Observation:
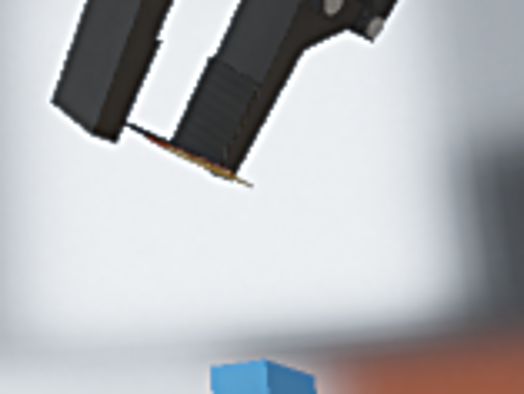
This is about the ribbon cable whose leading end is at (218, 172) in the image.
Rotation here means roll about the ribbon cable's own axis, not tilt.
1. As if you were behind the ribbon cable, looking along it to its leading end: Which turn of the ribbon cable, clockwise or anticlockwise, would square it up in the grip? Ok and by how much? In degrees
4.3° clockwise
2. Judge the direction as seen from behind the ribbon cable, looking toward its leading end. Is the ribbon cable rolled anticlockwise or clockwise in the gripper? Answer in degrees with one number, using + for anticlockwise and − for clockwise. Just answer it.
4.3
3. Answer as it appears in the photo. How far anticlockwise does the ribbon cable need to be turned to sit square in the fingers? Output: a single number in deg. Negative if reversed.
4.3
